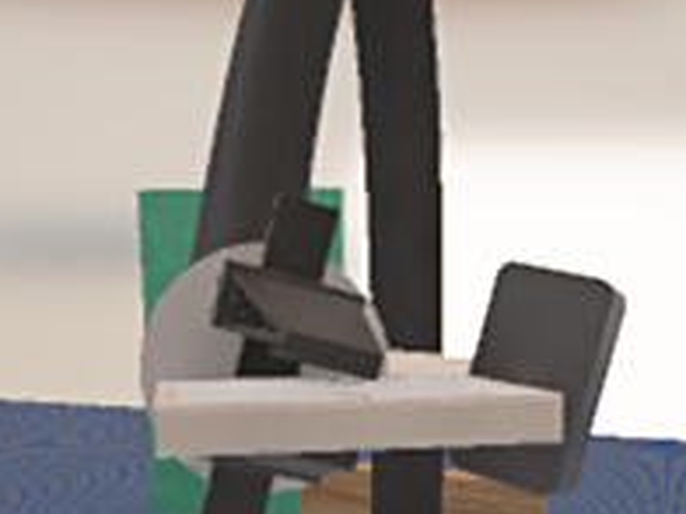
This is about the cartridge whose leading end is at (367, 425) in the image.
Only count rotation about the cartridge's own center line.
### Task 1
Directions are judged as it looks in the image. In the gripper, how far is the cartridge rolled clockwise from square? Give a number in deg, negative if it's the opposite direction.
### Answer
-15
